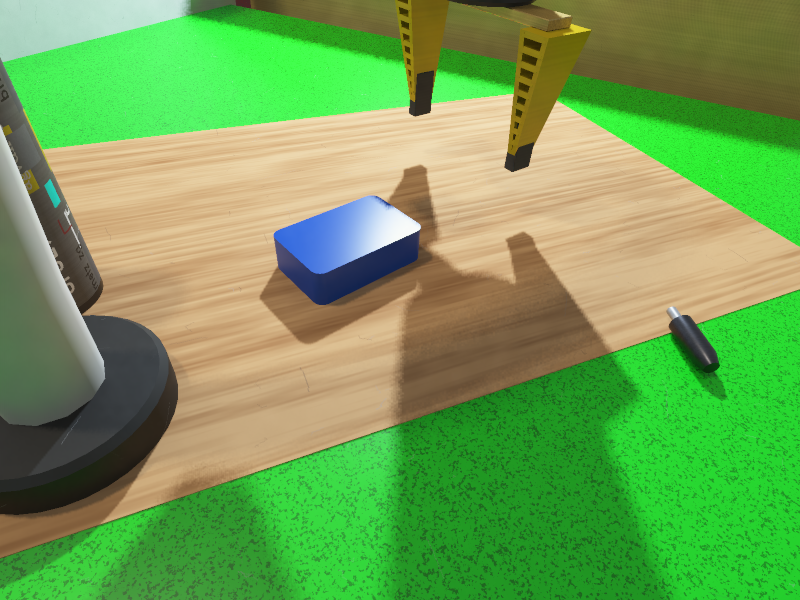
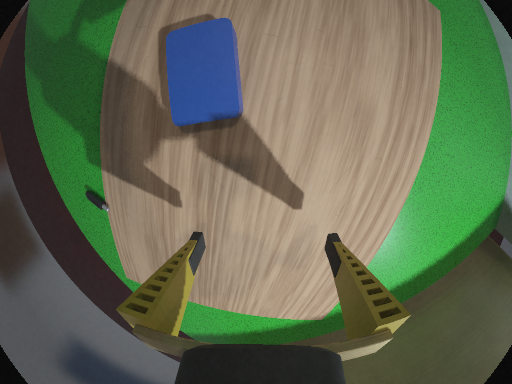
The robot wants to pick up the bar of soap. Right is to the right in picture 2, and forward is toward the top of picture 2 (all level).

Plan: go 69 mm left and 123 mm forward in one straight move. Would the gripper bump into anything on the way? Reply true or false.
false
